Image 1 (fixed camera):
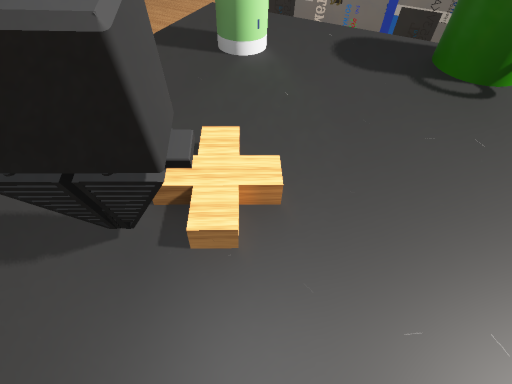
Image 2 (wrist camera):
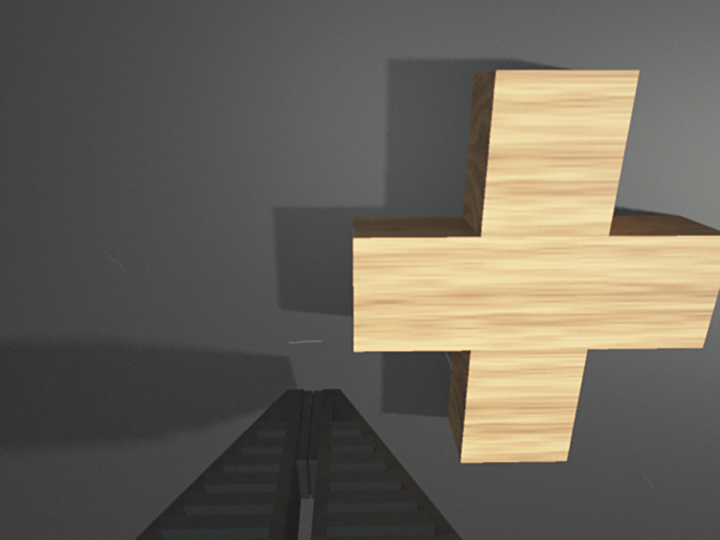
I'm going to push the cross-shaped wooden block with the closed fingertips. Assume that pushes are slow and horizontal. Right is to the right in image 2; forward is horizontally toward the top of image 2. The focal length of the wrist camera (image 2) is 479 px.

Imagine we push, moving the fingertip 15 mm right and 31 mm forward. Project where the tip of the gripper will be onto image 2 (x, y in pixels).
(375, 293)

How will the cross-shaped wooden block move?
It slides, and turns clockwise by about 20° (seen from above).

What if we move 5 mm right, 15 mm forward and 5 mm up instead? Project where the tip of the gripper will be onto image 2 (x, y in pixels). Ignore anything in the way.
(334, 367)
